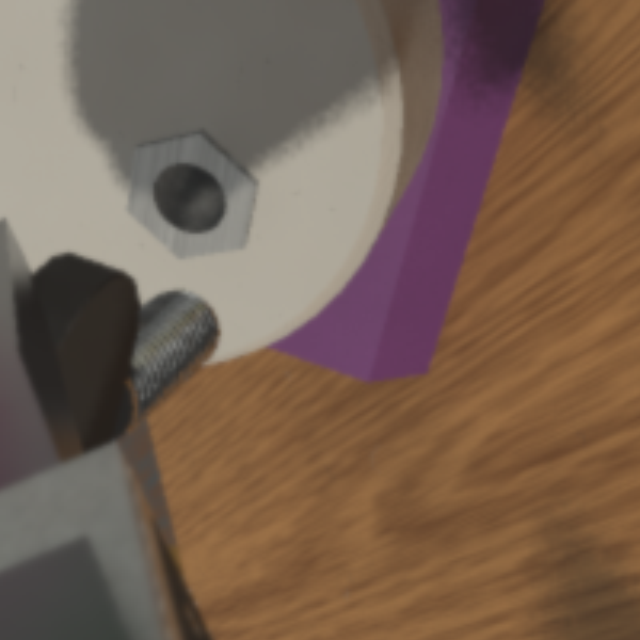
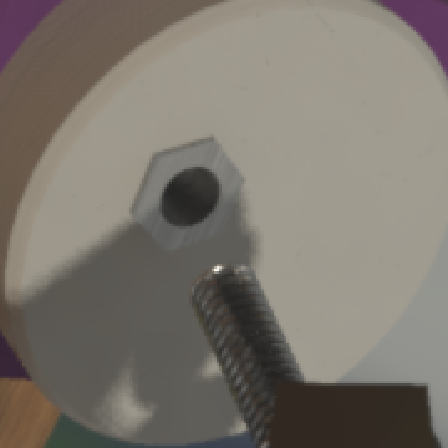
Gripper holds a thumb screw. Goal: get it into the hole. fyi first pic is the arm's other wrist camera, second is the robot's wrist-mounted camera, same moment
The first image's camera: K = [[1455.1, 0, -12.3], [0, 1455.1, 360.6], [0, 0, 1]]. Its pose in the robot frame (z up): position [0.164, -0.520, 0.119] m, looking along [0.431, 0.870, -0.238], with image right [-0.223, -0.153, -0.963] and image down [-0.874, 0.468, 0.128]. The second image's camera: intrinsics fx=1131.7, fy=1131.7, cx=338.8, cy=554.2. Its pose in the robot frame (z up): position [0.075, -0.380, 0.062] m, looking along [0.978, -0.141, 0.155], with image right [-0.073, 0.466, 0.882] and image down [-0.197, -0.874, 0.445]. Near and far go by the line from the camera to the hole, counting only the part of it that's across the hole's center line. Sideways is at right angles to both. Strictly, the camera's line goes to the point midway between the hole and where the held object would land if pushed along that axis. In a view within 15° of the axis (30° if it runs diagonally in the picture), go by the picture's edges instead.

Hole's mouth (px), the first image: [189, 198]
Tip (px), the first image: [181, 328]
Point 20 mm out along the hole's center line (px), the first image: [128, 273]
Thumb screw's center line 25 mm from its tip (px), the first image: [98, 396]
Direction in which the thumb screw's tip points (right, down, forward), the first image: [0.46, -0.30, 0.84]
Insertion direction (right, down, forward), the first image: [0.47, -0.54, 0.70]
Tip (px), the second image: [221, 285]
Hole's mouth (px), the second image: [190, 197]
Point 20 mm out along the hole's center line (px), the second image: [252, 269]
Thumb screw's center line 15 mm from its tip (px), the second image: [261, 372]
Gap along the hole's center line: 26.5 mm
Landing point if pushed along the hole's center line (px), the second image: [138, 184]
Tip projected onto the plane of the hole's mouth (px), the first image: [257, 222]
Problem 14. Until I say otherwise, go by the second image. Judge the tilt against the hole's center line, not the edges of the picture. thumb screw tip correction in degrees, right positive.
-13
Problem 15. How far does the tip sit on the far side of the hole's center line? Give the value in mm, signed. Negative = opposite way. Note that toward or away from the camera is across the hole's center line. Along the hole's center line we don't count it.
-8.4
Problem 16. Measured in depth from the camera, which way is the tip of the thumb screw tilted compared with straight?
Toward the camera
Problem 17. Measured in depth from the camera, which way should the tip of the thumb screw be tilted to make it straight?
Away from the camera
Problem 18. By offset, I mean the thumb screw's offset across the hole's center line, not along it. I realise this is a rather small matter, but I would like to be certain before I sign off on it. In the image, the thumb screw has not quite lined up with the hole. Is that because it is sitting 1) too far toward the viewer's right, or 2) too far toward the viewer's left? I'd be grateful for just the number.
2
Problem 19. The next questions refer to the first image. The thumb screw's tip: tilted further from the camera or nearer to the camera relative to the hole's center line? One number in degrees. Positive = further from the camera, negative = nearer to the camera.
+14
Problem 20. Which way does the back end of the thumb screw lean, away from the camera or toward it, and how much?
Toward the camera, 14 degrees.
